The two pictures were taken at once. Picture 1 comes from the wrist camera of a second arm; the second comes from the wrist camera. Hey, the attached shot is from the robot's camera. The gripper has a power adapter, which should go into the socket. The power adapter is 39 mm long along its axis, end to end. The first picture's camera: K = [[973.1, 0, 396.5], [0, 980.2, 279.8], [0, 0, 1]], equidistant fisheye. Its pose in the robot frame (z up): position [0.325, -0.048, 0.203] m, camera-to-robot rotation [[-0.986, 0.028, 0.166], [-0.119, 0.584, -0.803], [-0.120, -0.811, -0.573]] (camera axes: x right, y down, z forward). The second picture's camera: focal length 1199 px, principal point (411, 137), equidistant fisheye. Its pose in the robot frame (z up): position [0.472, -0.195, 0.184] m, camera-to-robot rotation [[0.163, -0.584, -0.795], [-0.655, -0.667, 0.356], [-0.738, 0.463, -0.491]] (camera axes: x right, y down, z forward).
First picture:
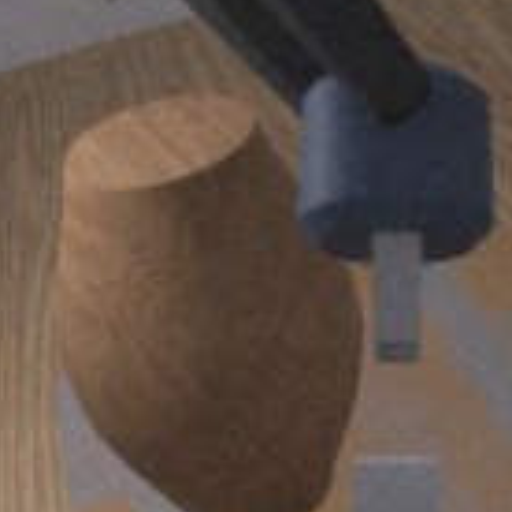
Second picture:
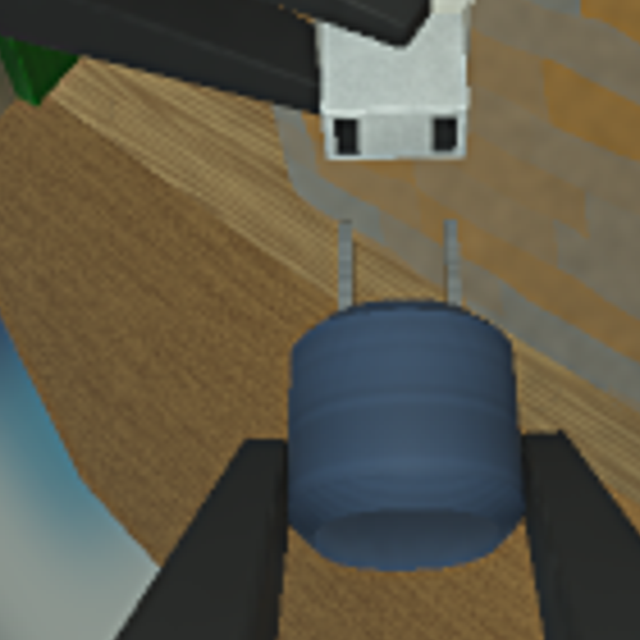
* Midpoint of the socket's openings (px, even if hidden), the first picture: (396, 462)
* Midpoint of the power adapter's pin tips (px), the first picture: (396, 354)
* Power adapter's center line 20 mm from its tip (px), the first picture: (396, 214)
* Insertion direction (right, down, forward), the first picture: [0.00, 0.97, -0.25]
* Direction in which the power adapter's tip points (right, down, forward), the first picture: [0.00, 0.97, -0.25]
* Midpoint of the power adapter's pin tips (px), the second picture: (398, 233)
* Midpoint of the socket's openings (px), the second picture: (395, 136)
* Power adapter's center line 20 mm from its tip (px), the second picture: (402, 380)
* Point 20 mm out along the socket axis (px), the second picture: (399, 268)
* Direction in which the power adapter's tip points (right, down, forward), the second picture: [-0.03, -0.80, 0.60]
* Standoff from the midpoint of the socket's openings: 1.49 cm
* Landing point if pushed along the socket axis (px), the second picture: (395, 136)
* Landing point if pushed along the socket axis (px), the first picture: (396, 462)
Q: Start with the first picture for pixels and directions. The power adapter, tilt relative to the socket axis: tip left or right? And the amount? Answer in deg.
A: 0 degrees
